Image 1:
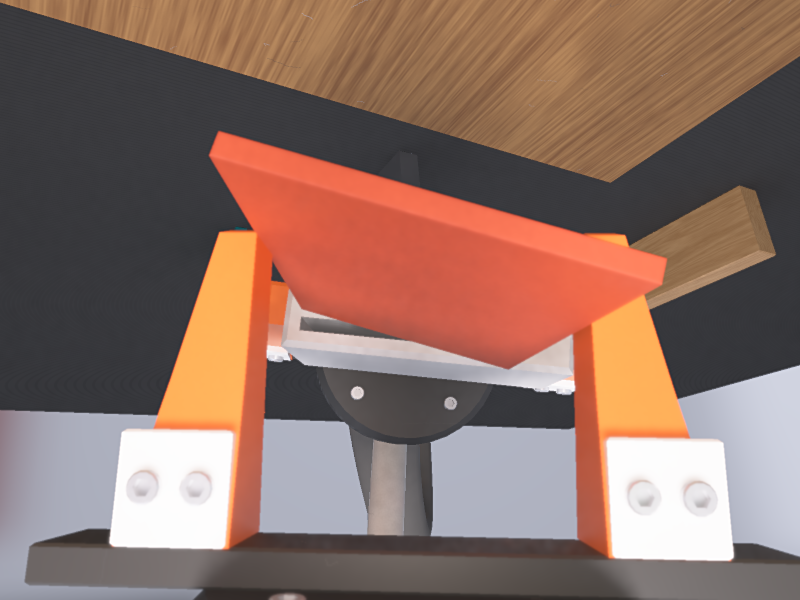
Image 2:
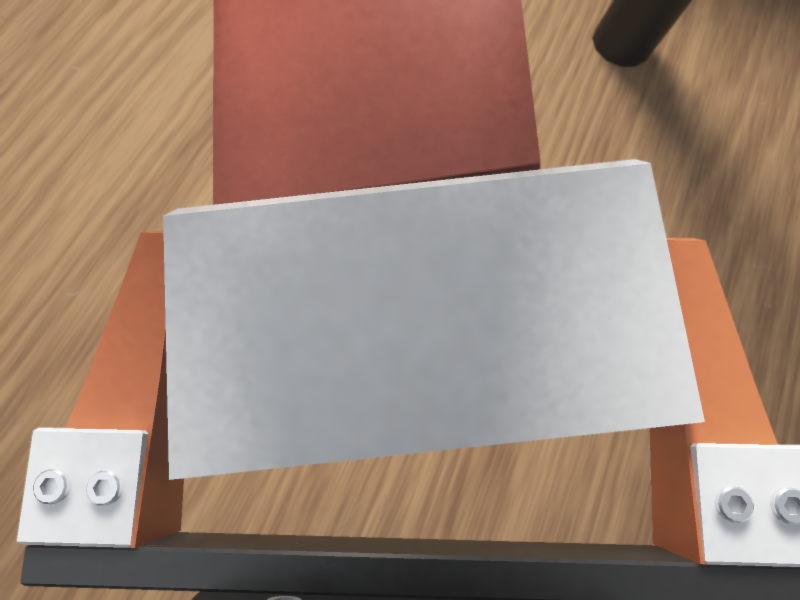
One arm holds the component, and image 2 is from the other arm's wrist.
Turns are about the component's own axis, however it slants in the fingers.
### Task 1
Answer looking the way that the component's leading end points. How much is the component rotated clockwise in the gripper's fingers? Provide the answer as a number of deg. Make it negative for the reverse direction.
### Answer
+15.2
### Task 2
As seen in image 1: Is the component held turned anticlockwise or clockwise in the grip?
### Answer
Clockwise
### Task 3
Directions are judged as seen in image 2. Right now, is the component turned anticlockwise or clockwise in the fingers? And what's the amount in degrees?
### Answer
15.2 degrees anticlockwise
